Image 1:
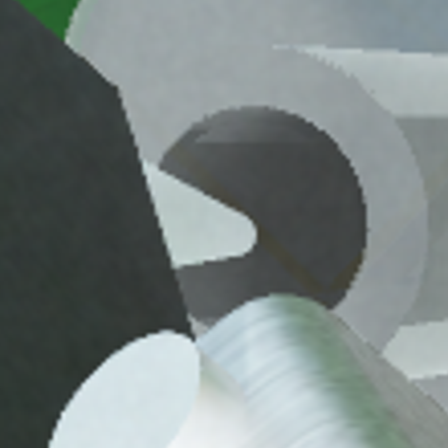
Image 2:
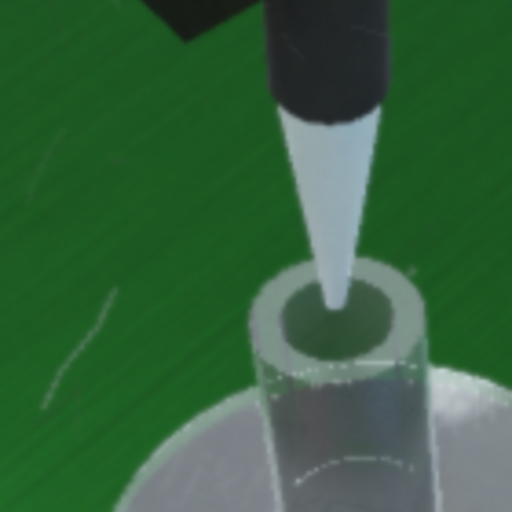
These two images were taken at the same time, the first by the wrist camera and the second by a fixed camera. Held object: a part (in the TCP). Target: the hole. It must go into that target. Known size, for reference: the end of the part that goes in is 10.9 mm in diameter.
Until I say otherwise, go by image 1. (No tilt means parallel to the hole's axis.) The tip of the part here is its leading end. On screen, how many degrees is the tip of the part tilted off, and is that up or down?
5°, down
